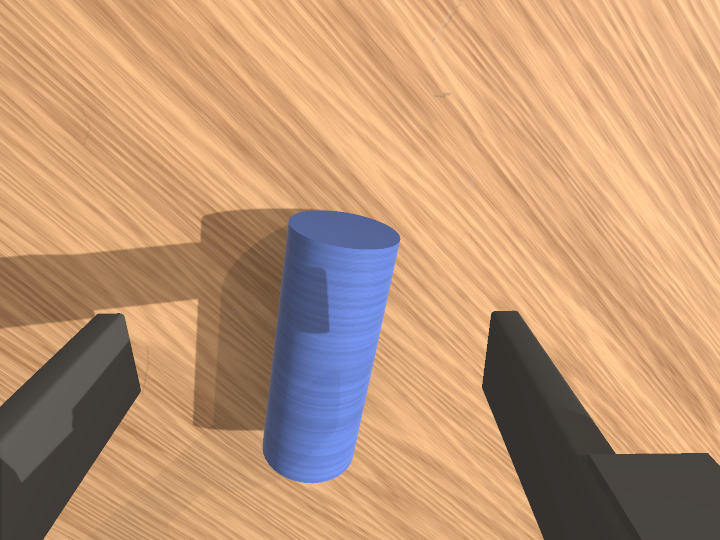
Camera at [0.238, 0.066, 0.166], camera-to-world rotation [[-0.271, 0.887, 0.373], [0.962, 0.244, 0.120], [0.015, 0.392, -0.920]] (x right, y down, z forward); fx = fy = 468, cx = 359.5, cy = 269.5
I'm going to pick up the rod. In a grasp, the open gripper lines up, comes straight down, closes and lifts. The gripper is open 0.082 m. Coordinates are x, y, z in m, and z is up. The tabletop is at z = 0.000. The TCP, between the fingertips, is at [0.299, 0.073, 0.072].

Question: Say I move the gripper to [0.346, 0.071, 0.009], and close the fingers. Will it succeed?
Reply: Yes.

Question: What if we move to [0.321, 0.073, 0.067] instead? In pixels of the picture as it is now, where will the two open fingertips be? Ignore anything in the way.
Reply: [136, 410] and [448, 408]

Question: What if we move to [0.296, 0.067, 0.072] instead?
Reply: [107, 334] and [465, 332]
